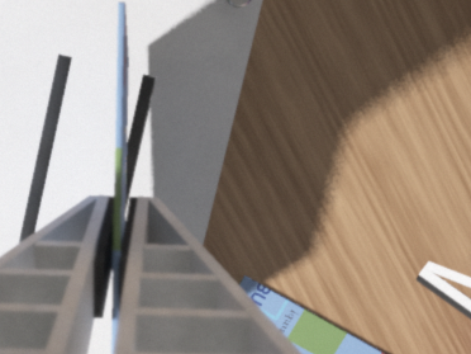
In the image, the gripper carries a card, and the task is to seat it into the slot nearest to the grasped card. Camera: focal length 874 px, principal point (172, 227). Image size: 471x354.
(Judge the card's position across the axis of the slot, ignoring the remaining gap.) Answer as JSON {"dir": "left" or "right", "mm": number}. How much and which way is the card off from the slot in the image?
{"dir": "right", "mm": 1}
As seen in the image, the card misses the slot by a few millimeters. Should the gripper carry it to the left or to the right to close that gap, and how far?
To the left, 1 mm
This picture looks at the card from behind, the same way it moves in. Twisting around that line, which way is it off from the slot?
Counterclockwise.
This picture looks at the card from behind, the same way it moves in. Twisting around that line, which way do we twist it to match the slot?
Clockwise.
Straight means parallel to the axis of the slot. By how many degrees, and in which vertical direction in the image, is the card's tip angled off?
3° down
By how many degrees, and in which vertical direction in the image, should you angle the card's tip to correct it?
3° up
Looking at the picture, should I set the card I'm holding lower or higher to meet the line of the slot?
lower
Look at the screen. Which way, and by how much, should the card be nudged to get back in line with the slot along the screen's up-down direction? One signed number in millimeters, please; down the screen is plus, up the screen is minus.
+4 mm
